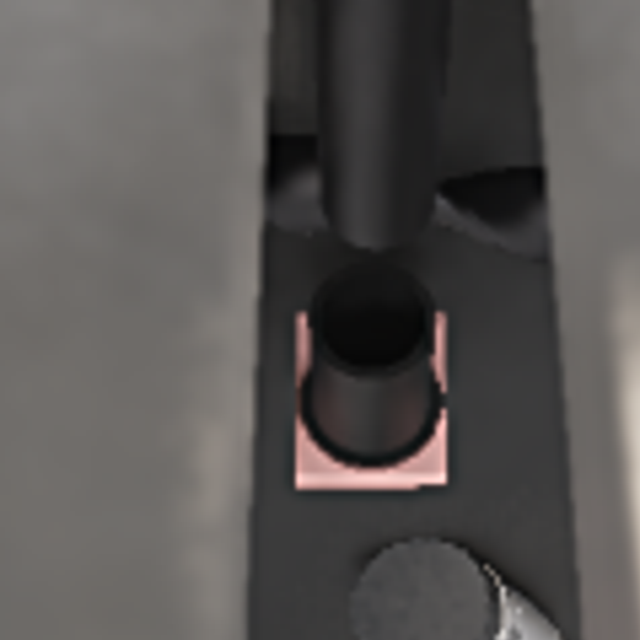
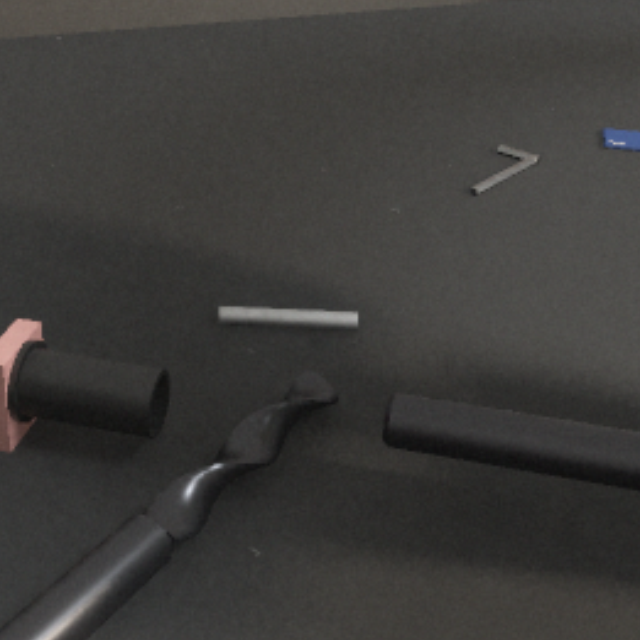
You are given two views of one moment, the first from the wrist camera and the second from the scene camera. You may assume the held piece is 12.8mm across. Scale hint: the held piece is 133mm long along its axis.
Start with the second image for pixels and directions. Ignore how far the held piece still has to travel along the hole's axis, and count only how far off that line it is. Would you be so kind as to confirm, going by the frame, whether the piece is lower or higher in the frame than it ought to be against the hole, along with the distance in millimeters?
Higher, 5.6 mm
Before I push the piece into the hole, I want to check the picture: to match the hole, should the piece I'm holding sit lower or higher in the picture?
lower
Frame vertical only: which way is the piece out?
Toward the top
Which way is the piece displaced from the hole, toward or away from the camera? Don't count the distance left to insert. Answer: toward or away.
toward
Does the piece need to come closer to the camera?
No.
